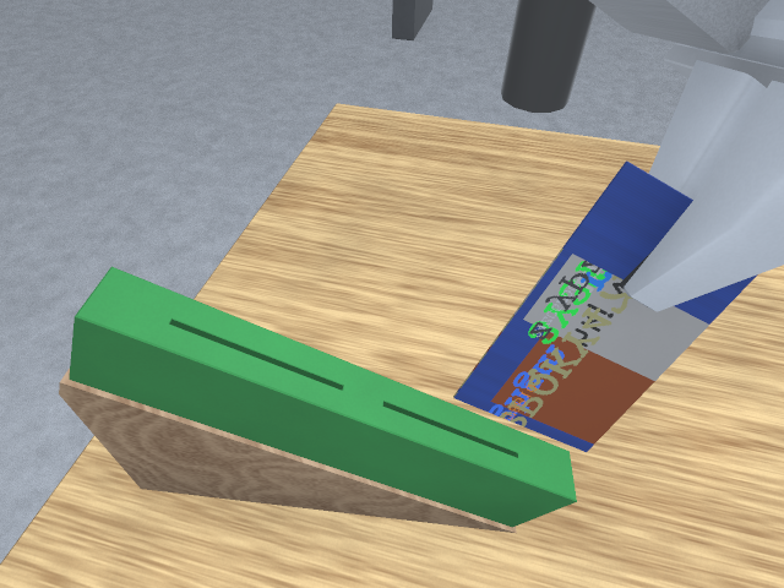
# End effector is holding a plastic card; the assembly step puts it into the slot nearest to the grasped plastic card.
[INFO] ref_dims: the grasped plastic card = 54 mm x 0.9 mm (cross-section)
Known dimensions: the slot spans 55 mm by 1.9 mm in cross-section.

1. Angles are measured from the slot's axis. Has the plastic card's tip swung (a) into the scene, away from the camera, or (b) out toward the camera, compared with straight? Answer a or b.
b

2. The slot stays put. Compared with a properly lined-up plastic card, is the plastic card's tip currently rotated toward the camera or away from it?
The tip is rotated 11.5° toward the camera.

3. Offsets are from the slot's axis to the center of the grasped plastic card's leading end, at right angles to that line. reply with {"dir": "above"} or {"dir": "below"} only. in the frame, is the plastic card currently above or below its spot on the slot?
{"dir": "below"}

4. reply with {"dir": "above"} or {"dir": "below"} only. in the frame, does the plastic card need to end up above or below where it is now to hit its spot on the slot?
{"dir": "above"}

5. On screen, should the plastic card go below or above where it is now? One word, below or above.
above

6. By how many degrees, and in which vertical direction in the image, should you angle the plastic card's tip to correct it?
14.9° up

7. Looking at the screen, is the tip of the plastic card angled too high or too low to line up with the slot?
Too low

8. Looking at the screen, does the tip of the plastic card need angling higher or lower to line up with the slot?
Higher

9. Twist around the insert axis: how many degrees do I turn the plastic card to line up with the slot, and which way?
2.4°, counterclockwise

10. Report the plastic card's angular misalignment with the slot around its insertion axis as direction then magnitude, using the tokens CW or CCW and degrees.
CW 2.4

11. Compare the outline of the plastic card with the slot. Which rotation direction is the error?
Clockwise

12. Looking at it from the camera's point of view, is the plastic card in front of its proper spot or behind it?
behind

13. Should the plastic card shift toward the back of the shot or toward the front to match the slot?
Toward the front

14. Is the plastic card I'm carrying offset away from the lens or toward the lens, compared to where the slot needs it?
It's offset away from the lens.
